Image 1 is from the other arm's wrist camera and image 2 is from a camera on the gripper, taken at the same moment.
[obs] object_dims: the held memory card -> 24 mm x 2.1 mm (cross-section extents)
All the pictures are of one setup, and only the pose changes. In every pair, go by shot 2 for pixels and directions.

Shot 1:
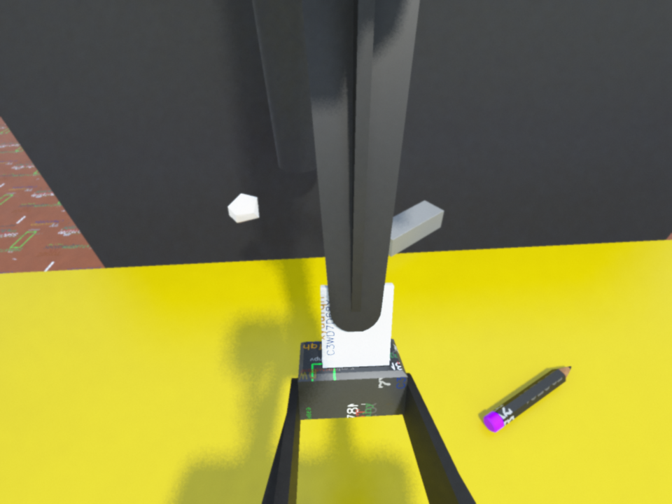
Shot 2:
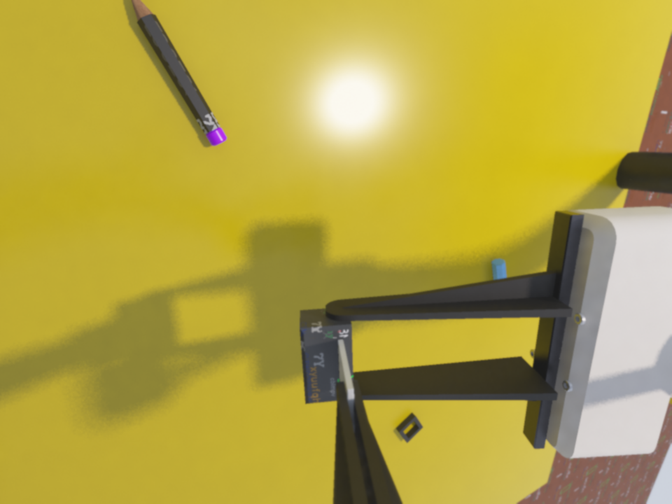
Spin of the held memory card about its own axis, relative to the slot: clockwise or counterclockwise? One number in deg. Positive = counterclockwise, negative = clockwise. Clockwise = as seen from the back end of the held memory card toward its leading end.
0.0

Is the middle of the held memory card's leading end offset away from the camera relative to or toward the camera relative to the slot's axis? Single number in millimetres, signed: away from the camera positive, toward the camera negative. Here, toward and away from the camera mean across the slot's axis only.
0

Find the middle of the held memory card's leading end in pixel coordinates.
(341, 363)

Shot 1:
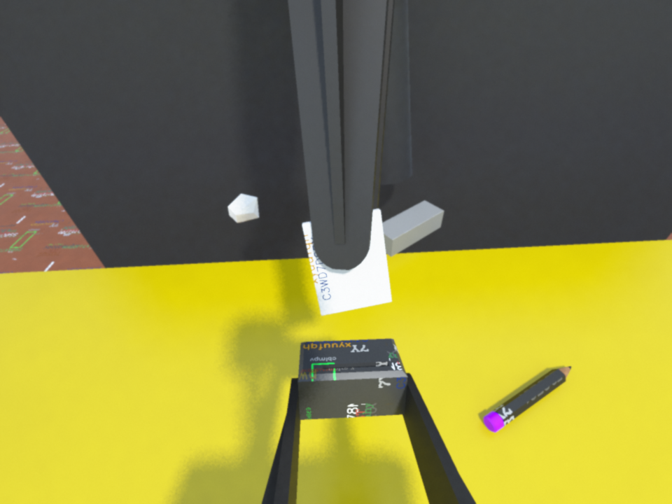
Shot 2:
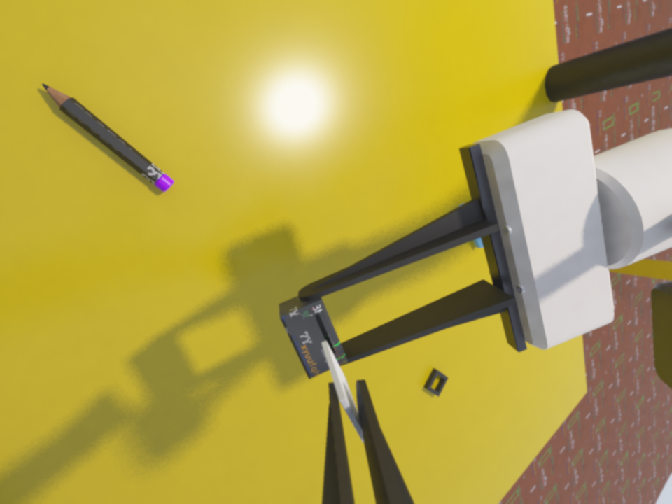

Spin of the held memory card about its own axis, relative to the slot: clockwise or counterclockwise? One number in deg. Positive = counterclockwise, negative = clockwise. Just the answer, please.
2.6

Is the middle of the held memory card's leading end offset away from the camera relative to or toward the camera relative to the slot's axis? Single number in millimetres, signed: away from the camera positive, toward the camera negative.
0

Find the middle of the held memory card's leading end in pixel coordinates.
(334, 361)

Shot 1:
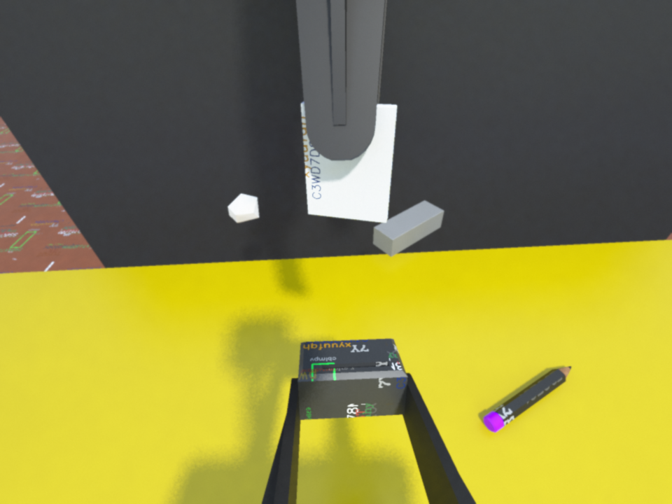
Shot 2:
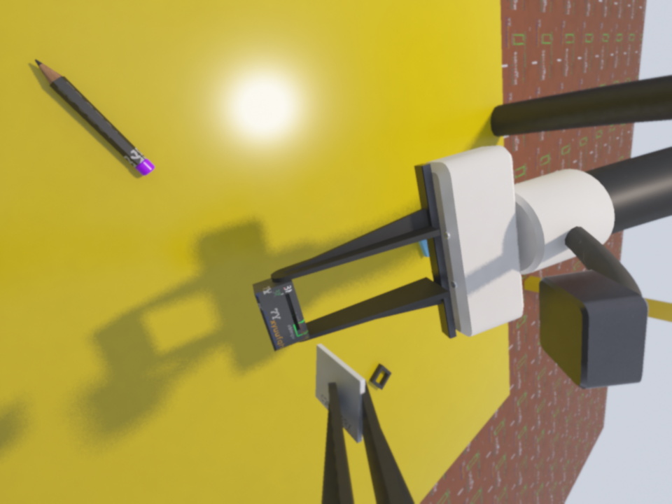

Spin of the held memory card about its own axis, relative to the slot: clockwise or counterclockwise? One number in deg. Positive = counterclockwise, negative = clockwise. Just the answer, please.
-17.9

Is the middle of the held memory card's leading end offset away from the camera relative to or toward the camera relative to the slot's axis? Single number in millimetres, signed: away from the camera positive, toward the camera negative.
3

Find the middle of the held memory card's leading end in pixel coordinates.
(317, 370)

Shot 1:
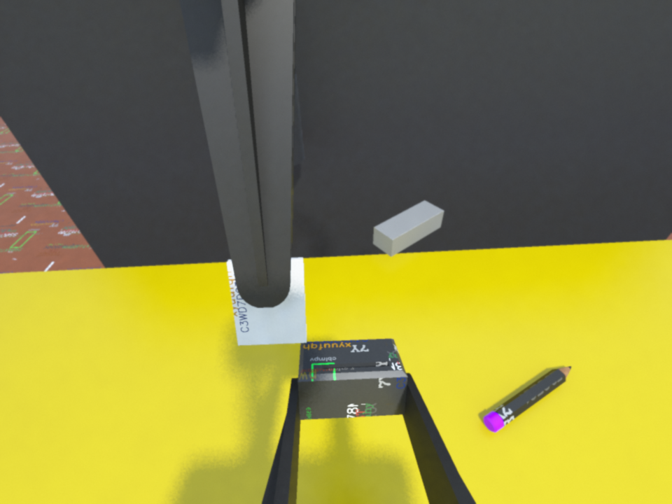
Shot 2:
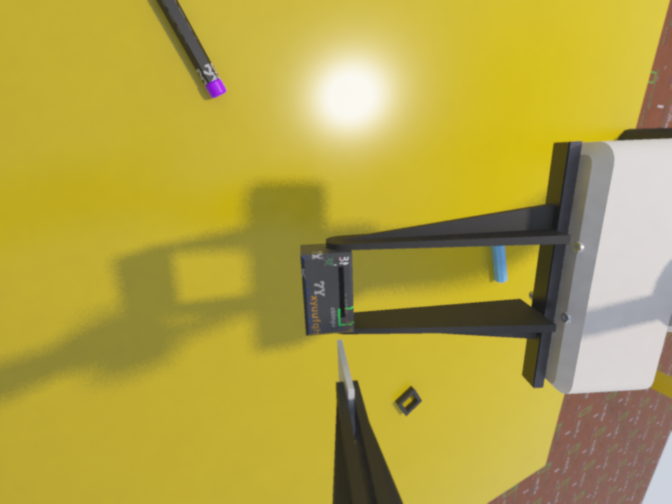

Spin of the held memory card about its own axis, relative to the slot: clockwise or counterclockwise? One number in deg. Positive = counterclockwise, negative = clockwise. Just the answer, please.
0.0

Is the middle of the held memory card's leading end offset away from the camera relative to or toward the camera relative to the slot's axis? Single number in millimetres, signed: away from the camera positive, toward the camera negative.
29

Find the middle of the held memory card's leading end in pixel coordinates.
(340, 363)
